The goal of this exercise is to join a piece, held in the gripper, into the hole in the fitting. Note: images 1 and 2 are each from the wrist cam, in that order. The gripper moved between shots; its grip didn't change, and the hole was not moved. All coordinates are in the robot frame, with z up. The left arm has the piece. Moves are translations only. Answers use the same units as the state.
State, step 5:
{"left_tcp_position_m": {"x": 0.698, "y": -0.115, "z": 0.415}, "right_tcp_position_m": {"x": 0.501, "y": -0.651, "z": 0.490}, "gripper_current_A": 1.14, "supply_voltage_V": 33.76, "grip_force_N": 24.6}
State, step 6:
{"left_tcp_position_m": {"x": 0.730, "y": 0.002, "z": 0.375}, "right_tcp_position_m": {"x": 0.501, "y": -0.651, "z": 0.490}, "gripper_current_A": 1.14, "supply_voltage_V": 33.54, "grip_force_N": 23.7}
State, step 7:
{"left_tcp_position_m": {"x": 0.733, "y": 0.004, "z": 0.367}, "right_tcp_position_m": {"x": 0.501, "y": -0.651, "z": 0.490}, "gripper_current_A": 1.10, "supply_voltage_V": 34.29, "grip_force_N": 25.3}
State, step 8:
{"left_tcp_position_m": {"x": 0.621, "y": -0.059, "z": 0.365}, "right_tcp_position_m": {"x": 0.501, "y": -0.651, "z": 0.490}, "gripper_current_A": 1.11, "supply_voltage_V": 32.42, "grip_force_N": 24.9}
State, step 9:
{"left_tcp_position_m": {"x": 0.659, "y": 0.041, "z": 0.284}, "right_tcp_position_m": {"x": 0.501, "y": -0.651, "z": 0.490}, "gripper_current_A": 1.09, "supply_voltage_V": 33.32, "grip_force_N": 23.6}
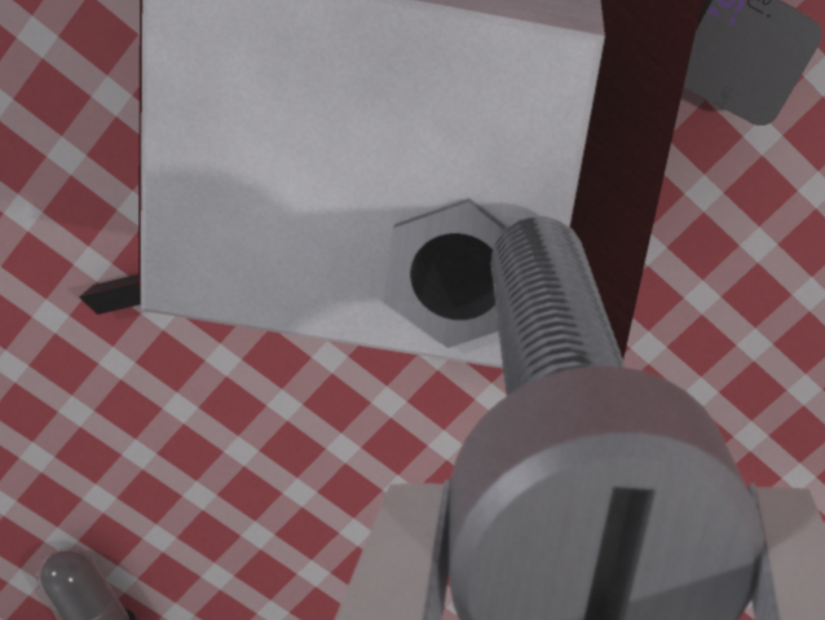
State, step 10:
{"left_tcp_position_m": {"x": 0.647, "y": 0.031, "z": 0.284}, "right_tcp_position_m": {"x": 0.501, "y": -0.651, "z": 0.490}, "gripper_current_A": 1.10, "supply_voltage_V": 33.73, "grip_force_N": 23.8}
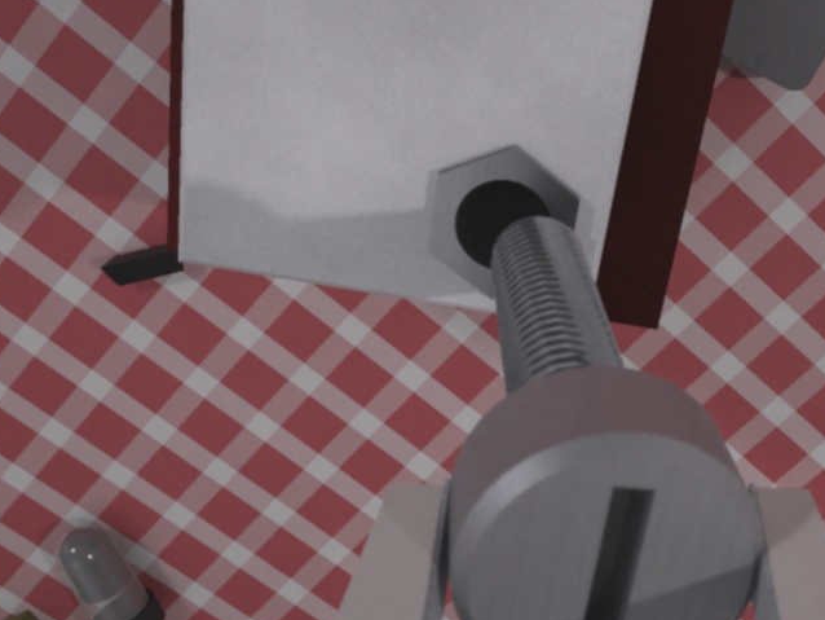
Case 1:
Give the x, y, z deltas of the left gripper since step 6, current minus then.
{"x": -0.083, "y": 0.029, "z": -0.091}
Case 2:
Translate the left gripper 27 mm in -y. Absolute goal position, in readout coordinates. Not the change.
{"x": 0.647, "y": 0.004, "z": 0.284}
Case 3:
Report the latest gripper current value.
1.10 A
